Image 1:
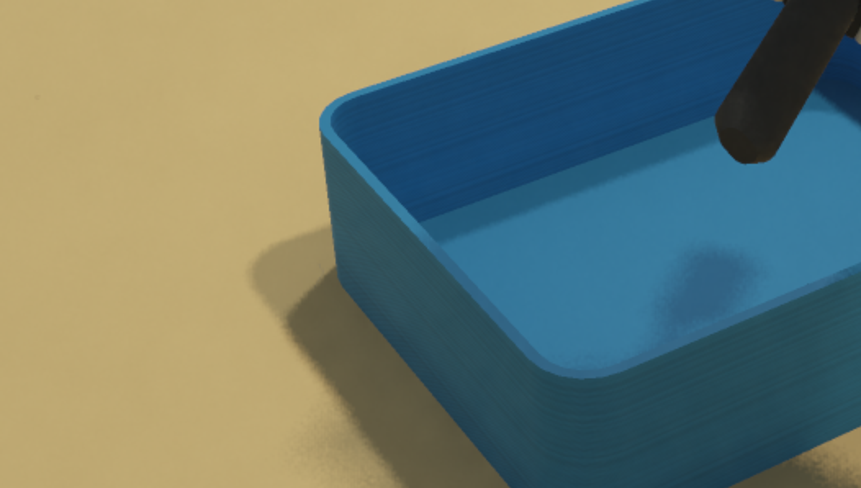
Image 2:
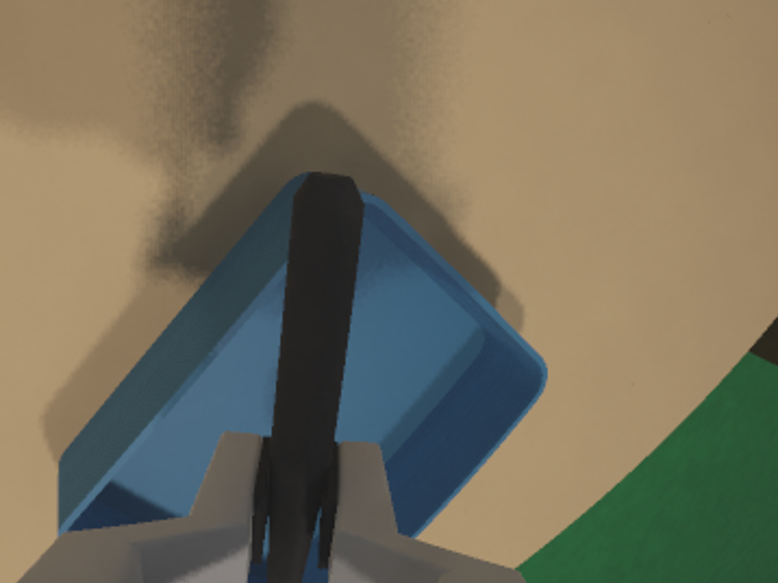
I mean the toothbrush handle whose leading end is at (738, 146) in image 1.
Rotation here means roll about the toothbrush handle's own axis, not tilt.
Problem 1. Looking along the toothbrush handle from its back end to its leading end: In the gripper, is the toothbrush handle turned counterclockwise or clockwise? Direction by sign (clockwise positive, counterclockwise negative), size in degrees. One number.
-25
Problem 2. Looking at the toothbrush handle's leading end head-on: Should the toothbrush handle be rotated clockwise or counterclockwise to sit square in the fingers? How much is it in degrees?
counterclockwise, 25°
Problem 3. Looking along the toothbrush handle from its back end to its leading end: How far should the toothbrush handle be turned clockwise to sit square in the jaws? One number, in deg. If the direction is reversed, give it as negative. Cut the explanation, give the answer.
25
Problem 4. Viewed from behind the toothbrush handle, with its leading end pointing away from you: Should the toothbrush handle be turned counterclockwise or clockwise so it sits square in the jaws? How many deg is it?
clockwise, 25°
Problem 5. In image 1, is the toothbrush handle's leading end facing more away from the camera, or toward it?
toward
